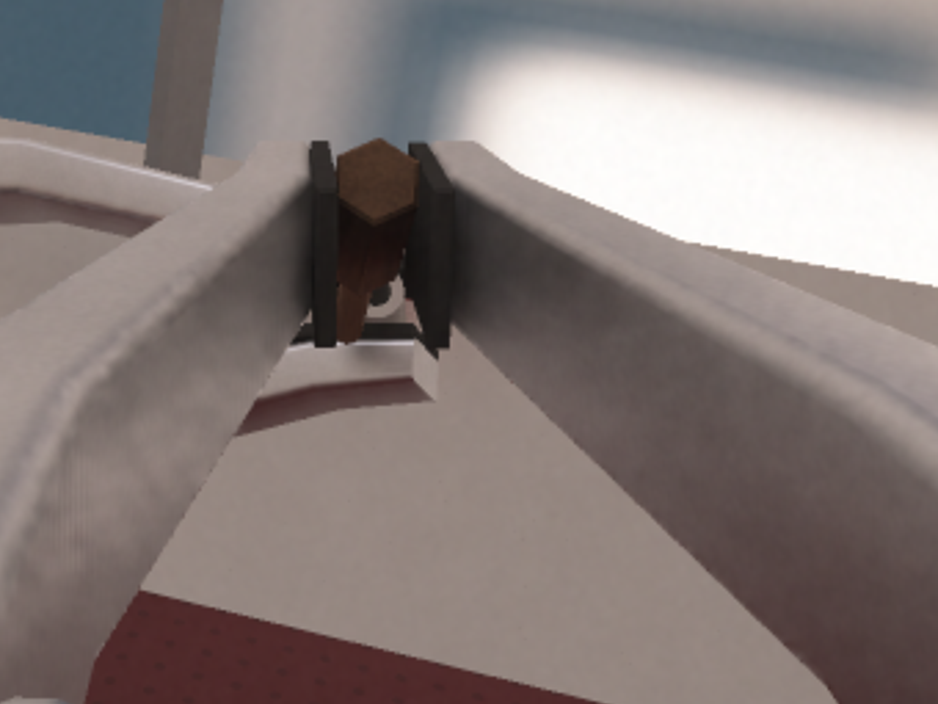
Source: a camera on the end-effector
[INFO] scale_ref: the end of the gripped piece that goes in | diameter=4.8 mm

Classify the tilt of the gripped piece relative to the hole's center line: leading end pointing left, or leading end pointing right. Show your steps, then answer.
Leading end at (347, 330)
50 mm back along its center line: (367, 225)
If it were straight, that would be at (319, 227)
The difference has a component of 47.5 px right
At about 8.05 px/mm, that's 47.5 / 8.05 = 5.9 mm
Its rear end leans asin(5.9 / 50) = 7° that way, so its leading end points left
=> Left
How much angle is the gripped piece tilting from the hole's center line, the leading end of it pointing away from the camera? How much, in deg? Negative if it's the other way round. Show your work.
If it were straight, the gripped piece would be seen about 15° from end-on
It's seen about 15° from end-on
Its rear end leans 15 - 15 = 0°
=> 0
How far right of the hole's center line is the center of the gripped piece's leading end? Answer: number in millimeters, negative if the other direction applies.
-5.9
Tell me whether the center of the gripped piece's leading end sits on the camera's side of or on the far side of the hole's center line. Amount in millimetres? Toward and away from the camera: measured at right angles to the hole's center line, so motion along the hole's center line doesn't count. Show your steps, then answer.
Leading end at (347, 330), hole at (375, 291)
Gap along the axis ≈ 0.4 mm
Pushed straight in, it lands at (347, 330)
Its miss has a component of 33.3 px towards the camera
Scale that way ≈ 5.93 px/mm
Offset = 33.3 / 5.93 = 5.6 mm
=> 5.6 mm to the camera's side
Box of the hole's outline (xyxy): [360, 276, 391, 306]
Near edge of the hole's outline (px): (379, 305)
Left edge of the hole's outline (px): (360, 294)
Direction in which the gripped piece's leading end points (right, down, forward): [0.04, 0.38, 0.92]
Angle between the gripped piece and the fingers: 35°
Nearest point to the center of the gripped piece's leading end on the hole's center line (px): (375, 290)
